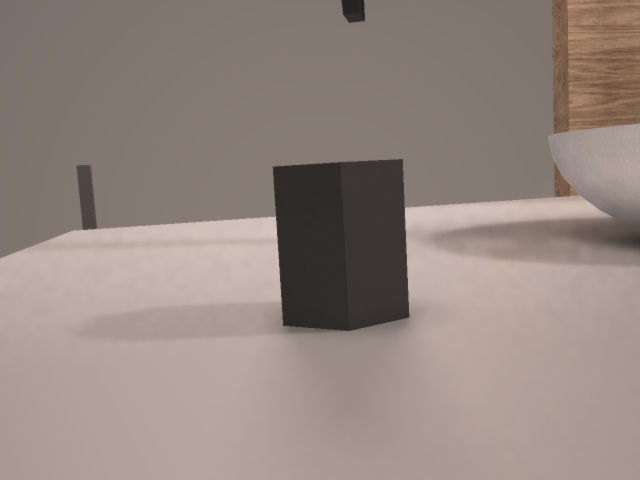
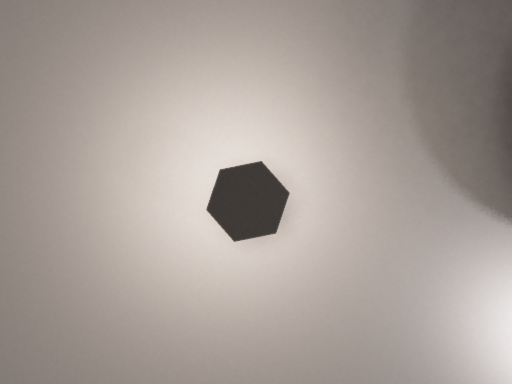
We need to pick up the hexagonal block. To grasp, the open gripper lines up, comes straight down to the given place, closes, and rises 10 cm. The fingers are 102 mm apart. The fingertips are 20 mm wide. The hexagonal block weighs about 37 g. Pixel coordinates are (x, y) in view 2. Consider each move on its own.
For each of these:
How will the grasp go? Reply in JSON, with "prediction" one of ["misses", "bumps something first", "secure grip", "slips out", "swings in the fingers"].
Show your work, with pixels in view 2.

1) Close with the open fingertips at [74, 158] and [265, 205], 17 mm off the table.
Way in: a finger hits the hexagonal block at [272, 185].
Answer: {"prediction": "bumps something first"}

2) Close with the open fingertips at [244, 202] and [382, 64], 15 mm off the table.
Way in: a finger hits the hexagonal block at [257, 217].
Answer: {"prediction": "bumps something first"}

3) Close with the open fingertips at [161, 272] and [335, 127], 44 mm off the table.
Way in: clear.
Between the pads: nothing. They close 2 mm short of it.
Answer: {"prediction": "misses"}
